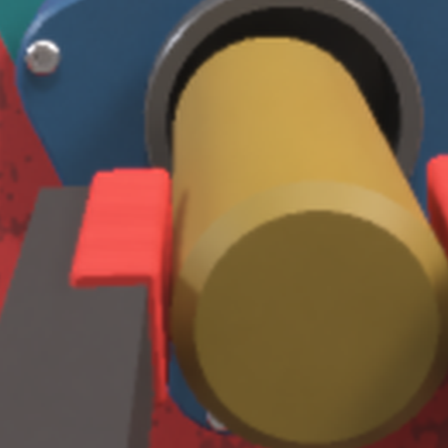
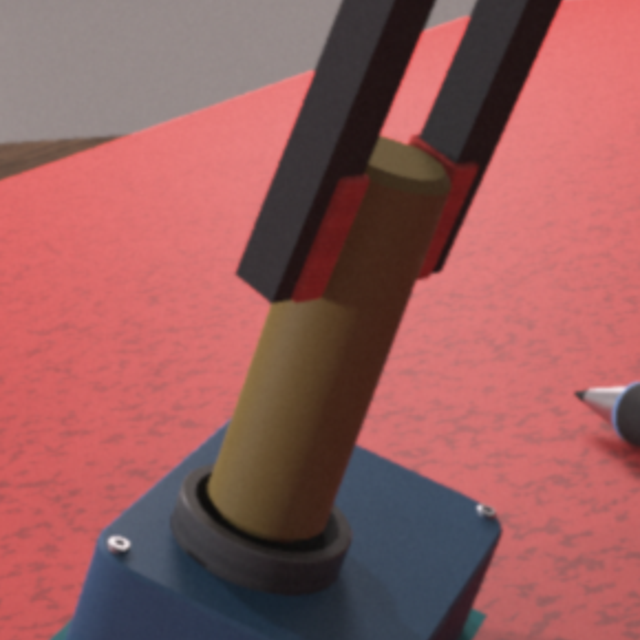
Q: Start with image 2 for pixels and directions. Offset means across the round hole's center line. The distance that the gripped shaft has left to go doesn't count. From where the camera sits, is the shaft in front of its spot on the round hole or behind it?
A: in front

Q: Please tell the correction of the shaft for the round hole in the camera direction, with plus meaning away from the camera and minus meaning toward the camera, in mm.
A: +1.8 mm
